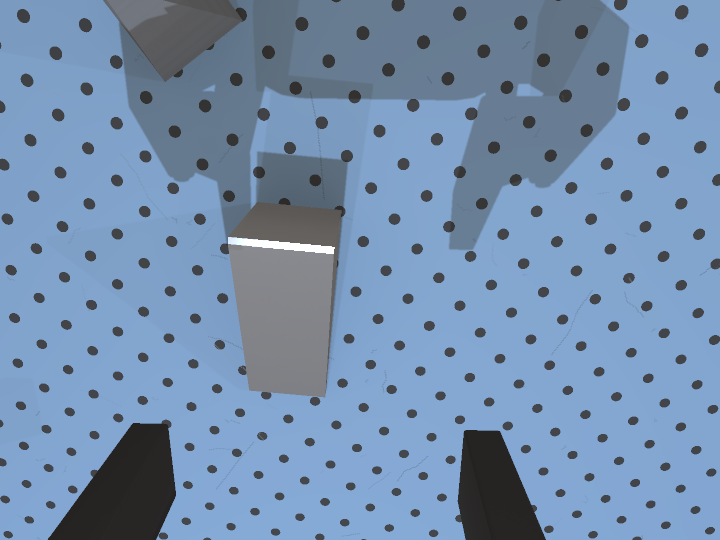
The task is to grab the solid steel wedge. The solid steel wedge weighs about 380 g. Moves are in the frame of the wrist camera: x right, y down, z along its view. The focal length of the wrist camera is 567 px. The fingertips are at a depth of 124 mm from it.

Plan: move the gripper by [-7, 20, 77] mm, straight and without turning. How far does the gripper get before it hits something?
All the way

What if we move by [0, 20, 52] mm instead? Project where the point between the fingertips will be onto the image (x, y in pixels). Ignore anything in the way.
[329, 472]

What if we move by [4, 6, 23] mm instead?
[336, 456]
